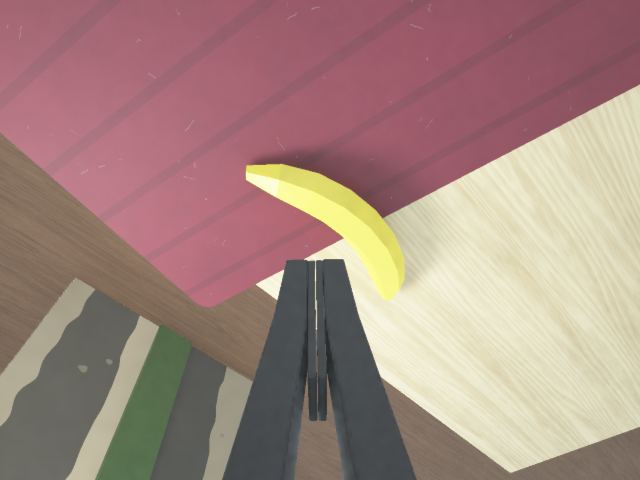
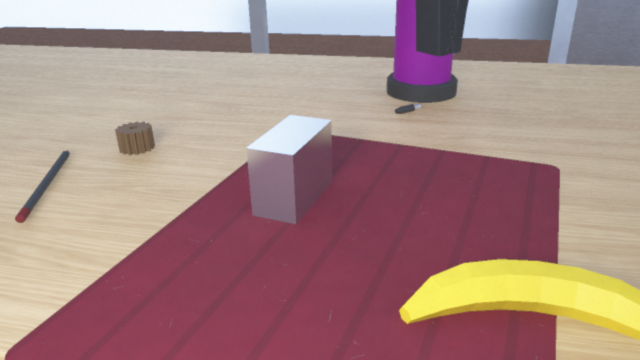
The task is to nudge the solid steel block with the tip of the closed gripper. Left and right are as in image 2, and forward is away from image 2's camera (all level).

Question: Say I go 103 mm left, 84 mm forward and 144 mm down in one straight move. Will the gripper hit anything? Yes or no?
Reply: Yes
